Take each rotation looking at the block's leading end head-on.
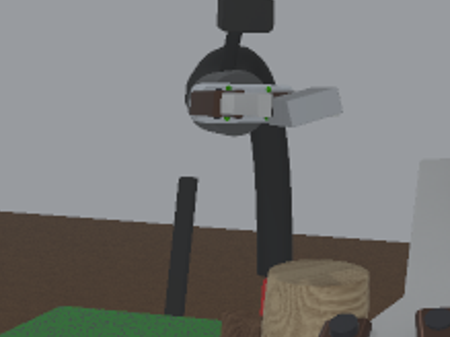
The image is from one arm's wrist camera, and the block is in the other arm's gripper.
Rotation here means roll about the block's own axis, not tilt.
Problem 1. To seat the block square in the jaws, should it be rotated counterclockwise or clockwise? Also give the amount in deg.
clockwise, 15.8°

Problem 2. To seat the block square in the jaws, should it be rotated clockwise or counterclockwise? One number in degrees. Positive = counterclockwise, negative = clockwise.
-15.8
